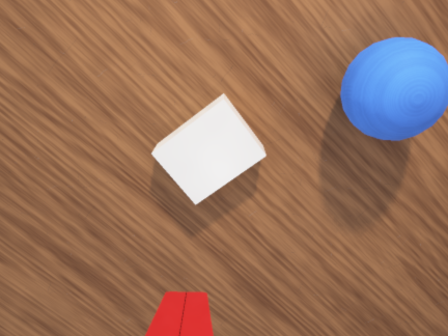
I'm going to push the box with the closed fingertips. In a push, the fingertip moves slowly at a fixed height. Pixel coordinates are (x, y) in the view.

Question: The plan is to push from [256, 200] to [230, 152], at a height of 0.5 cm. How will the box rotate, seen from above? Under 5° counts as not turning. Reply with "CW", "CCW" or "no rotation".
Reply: CCW
